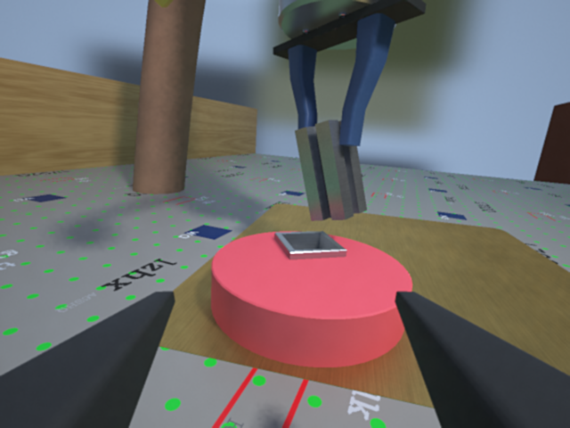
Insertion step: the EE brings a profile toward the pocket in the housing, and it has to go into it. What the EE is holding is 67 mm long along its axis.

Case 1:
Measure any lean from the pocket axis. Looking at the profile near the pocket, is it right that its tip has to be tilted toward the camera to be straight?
No

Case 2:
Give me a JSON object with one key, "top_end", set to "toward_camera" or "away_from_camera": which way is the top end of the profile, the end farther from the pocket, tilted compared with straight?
{"top_end": "away_from_camera"}

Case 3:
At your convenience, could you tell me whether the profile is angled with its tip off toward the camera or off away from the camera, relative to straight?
Toward

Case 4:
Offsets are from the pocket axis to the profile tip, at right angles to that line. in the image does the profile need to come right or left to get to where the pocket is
left

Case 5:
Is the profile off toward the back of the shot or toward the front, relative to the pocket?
Toward the back

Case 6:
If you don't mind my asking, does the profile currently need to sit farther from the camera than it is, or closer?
closer

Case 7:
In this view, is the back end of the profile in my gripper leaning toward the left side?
Yes

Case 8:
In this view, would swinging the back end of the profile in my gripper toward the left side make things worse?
Yes

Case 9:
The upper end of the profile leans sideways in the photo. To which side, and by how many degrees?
Left, 16°
